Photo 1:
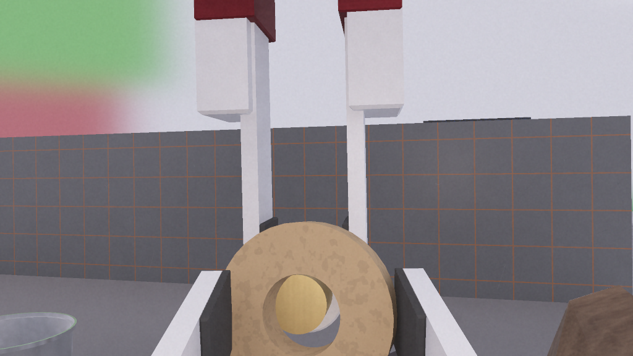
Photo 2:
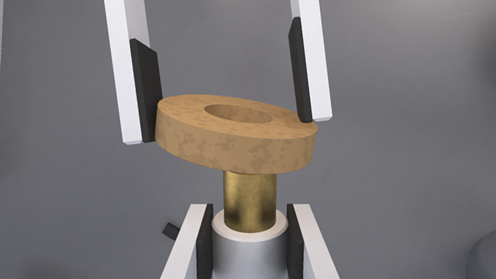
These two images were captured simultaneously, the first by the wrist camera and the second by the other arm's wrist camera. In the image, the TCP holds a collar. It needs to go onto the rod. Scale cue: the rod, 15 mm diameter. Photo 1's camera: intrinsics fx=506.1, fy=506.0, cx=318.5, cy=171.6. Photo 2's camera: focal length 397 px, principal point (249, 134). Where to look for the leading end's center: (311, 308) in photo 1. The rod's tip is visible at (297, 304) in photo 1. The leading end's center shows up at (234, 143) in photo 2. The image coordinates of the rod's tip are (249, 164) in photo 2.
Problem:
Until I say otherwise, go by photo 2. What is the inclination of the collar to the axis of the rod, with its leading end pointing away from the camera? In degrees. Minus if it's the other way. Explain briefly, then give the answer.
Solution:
If it were straight, the collar would be seen about 72° from end-on
It's seen about 73° from end-on
Its rear end leans 73 - 72 = 1° further from the camera, so its leading end points nearer to the camera
So: -1
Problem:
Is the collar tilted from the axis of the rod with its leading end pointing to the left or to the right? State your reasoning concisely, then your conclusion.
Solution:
Leading end at (234, 143)
10 mm back along its center line: (239, 108)
If it were straight, that would be at (233, 107)
The difference has a component of 5.9 px to the right
At about 3.77 px/mm, that's 5.9 / 3.77 = 1.6 mm
Its rear end leans asin(1.6 / 10) = 9° that way, so its leading end points to the left
So: left
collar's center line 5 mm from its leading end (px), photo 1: (305, 312)
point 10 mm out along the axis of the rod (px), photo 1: (291, 311)
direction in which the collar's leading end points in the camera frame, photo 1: [0.27, 0.07, 0.96]
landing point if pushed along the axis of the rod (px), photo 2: (234, 165)
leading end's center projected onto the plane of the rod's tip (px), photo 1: (314, 304)
